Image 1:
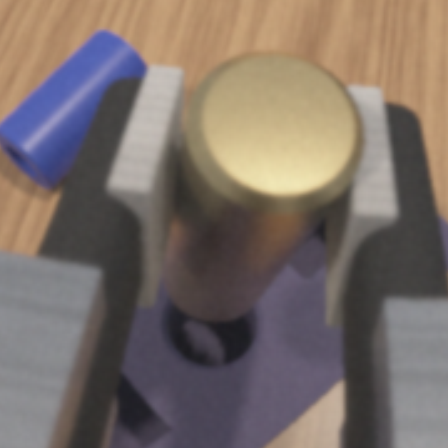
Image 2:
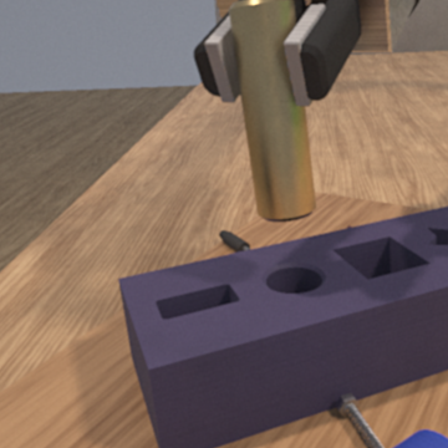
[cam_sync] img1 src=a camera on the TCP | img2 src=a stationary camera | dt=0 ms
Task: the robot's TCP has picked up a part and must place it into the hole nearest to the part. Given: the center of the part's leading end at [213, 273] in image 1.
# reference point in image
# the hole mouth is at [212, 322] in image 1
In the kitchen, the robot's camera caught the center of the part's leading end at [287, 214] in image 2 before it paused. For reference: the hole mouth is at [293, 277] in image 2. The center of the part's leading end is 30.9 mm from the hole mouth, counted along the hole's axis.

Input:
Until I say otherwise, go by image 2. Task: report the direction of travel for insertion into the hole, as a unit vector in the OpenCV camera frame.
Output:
[0.05, 0.92, 0.38]
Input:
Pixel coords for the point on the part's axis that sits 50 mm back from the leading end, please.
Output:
[271, 86]
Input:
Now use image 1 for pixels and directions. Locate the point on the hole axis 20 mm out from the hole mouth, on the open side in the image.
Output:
[211, 303]
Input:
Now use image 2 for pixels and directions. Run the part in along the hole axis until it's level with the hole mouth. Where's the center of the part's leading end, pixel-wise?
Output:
[289, 282]
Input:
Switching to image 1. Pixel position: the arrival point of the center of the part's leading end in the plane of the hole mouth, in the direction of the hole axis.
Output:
[214, 307]
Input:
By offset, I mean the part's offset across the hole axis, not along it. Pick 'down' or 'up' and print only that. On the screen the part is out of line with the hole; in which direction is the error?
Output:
up
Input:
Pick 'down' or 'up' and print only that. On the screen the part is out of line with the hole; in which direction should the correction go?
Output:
down
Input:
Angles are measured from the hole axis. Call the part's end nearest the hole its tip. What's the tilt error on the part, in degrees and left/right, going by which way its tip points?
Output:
6° left
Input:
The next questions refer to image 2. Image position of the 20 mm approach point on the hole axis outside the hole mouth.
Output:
[292, 234]
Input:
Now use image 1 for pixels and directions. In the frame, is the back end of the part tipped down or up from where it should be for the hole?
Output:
down
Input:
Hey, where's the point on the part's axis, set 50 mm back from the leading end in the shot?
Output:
[245, 201]
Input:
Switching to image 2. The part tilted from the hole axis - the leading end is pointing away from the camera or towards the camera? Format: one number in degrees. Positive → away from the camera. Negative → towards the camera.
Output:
-5
